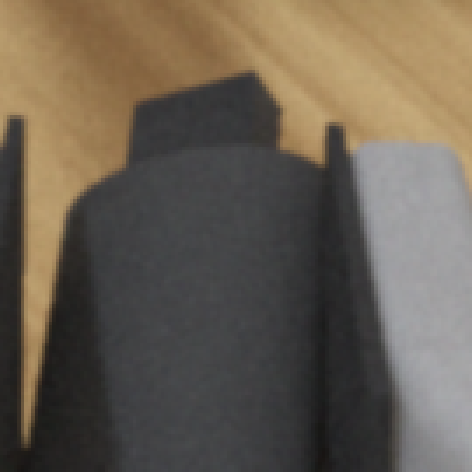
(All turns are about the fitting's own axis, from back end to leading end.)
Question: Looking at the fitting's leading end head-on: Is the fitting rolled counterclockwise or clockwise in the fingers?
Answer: clockwise

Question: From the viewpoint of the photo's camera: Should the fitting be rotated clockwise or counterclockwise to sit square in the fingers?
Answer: clockwise

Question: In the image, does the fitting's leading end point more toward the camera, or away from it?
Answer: away
